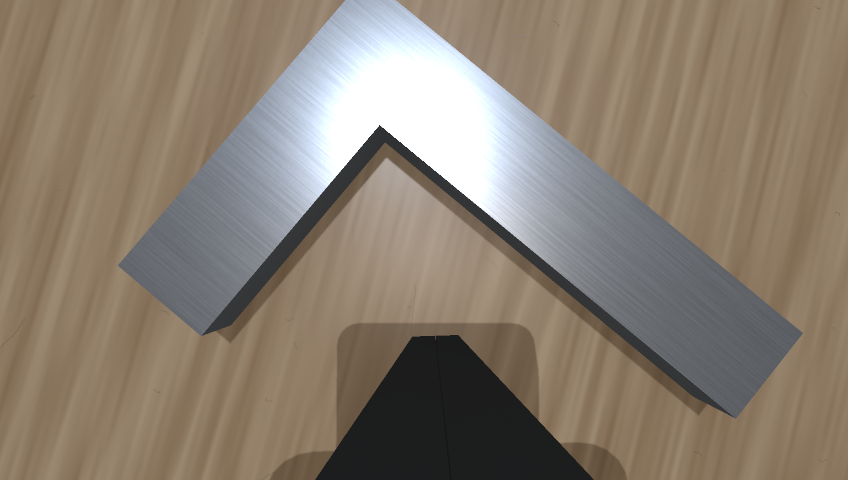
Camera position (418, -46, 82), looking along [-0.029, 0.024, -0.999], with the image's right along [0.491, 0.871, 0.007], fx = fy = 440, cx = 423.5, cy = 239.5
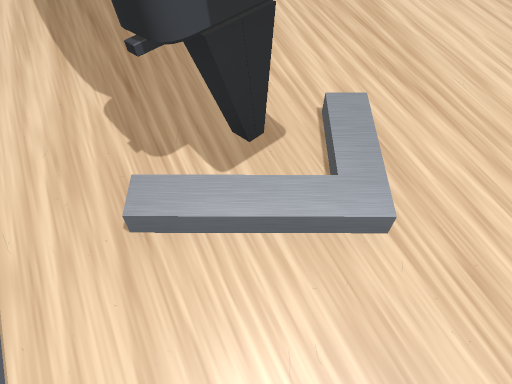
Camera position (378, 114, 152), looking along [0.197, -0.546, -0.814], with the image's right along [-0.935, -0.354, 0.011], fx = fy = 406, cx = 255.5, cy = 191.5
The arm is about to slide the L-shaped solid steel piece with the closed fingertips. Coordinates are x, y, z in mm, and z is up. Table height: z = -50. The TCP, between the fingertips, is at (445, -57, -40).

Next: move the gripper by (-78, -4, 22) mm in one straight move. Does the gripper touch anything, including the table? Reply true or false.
false
